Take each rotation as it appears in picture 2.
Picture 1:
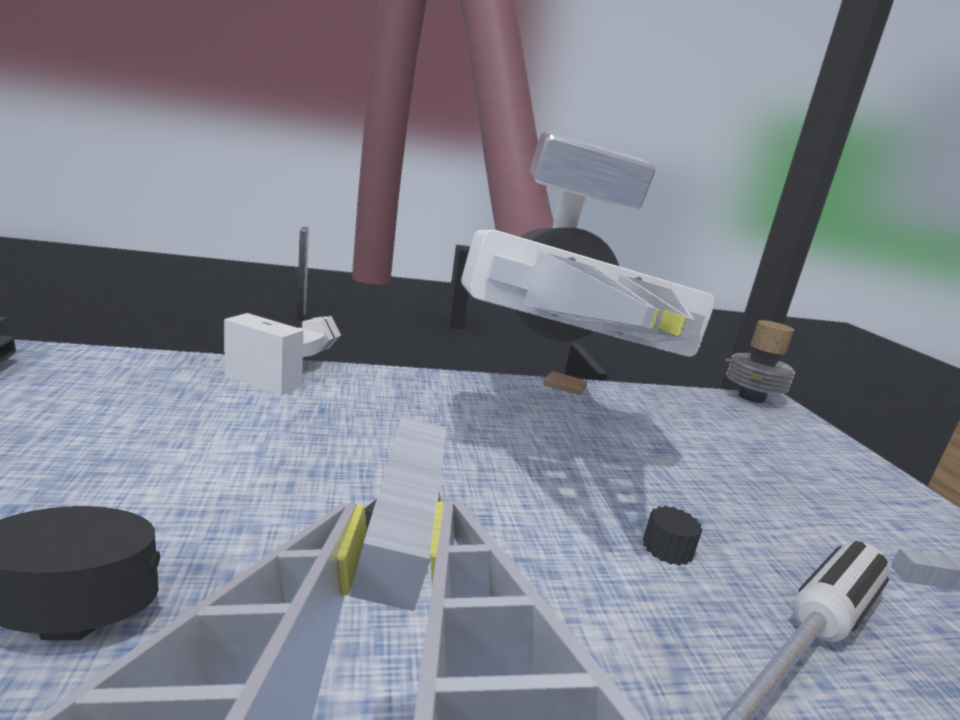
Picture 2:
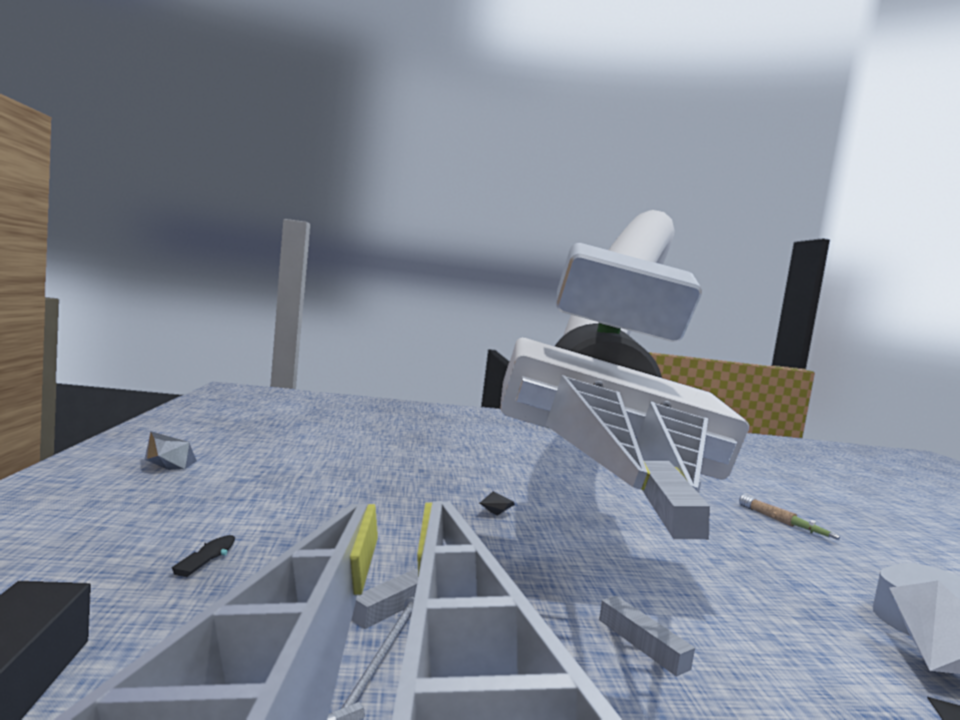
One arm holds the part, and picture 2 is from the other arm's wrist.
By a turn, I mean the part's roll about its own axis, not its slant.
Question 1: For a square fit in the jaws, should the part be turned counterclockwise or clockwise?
clockwise

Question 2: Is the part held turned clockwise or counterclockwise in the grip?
counterclockwise
